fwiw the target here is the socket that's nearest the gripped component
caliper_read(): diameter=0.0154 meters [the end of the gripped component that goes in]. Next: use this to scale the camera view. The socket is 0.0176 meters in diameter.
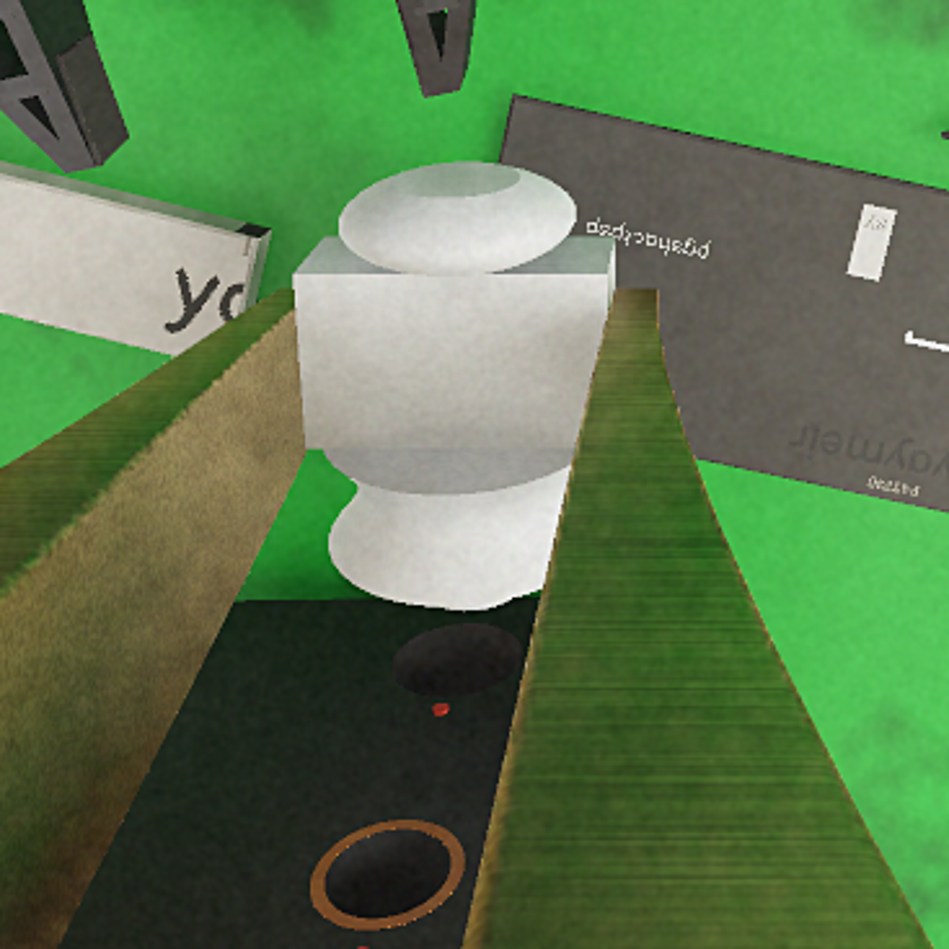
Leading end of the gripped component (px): [474, 578]
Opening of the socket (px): [457, 658]
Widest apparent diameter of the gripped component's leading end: 110 px
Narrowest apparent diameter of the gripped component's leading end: 61 px
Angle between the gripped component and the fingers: 90 deg
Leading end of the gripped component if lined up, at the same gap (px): [453, 577]
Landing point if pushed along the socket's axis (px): [477, 659]
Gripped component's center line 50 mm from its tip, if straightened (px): [458, 216]
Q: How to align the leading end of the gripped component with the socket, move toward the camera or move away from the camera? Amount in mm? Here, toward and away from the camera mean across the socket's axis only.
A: Away, 0.8 mm
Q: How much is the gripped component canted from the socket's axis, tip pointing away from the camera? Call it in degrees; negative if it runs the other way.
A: 4
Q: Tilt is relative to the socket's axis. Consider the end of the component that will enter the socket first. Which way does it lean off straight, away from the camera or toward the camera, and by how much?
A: Away from the camera, 4°
